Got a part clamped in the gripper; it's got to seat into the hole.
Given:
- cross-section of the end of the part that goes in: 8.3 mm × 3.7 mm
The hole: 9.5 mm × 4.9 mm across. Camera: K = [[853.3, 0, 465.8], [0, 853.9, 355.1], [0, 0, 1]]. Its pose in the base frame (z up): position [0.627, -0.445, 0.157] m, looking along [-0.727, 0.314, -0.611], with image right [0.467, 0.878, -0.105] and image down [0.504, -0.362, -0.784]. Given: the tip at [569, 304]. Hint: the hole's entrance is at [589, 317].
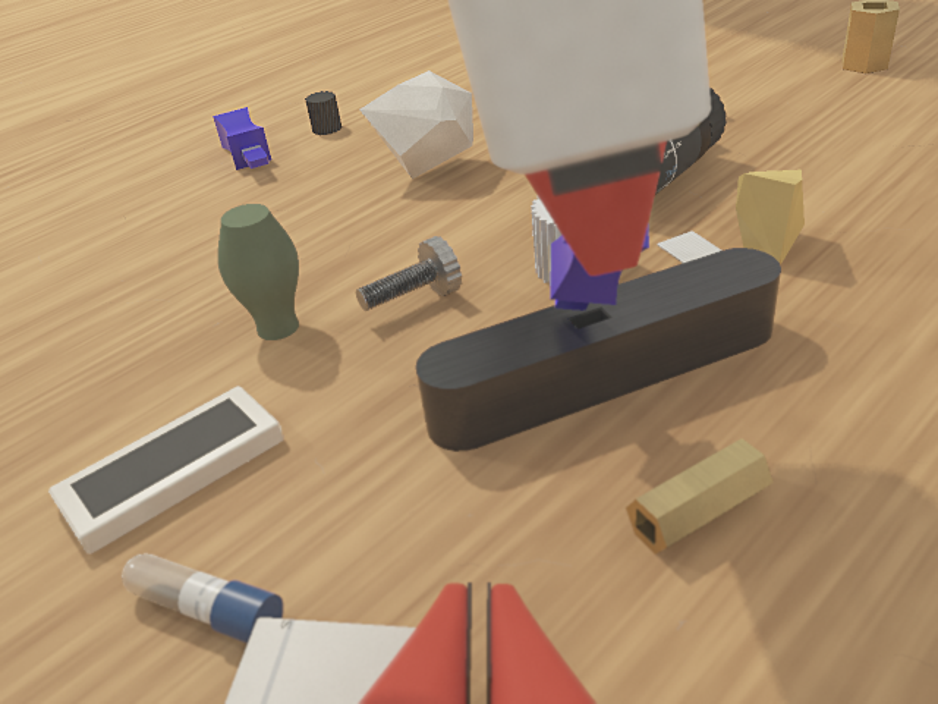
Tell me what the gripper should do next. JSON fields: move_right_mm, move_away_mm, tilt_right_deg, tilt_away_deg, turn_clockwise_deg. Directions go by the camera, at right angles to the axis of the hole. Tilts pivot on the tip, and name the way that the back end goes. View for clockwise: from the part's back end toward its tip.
{"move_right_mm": 5.2, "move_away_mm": -2.7, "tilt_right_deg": -12, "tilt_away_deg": 30, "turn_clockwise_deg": -25}
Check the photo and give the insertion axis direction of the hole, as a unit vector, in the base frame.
[0.00, 0.00, -1.00]
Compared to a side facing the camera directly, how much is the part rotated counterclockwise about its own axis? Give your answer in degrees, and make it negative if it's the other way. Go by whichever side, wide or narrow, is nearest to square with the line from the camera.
21
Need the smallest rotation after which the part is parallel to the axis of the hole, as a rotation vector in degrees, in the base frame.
[-5, -31, 0]
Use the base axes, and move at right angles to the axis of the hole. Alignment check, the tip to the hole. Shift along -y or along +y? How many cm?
+y, 0.29 cm
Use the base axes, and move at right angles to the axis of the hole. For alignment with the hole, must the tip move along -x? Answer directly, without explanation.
no
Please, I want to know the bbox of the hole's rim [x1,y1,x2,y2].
[569, 308, 610, 327]
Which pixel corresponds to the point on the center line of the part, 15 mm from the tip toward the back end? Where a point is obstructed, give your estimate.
[581, 278]
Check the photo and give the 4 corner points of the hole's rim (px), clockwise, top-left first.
[569, 318], [601, 308], [610, 317], [578, 327]
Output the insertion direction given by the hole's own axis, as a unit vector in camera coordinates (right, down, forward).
[0.11, 0.78, 0.61]
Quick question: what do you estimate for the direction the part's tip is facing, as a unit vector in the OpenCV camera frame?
[-0.08, 0.37, 0.92]
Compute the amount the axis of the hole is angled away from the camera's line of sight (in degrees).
54 deg
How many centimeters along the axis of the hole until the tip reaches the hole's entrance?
0.28 cm
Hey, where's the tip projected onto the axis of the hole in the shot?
[589, 309]
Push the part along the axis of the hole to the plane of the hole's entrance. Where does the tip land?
[569, 312]
